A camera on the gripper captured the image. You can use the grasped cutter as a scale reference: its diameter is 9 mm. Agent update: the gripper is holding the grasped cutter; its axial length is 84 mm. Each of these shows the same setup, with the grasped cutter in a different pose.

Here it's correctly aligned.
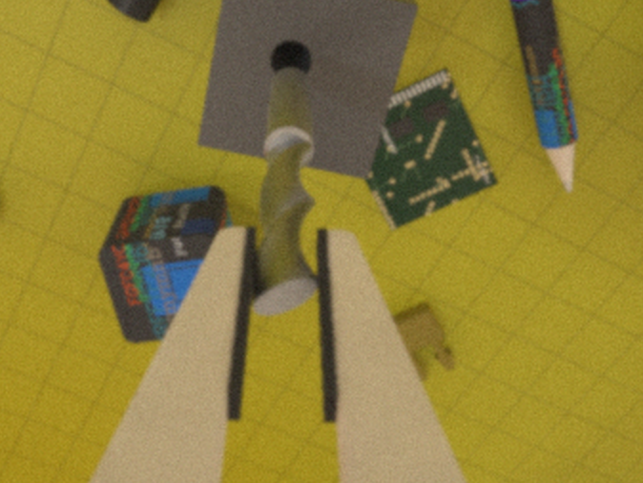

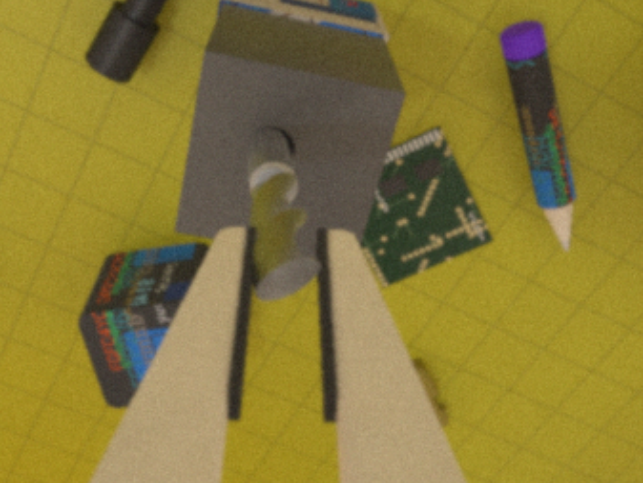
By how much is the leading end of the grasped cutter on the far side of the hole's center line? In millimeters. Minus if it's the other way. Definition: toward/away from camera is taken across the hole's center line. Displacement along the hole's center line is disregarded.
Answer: -1.2
